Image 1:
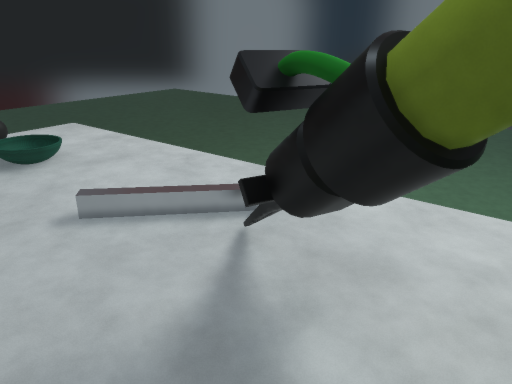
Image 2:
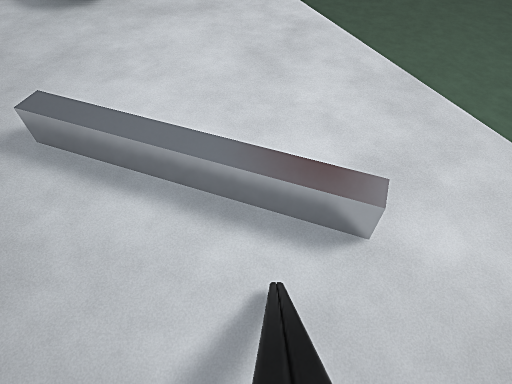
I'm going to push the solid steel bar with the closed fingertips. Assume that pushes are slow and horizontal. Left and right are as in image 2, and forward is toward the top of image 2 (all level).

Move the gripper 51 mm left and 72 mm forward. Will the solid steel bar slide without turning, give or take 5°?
Yes

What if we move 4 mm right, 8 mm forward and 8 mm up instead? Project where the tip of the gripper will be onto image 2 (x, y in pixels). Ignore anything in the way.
(286, 261)
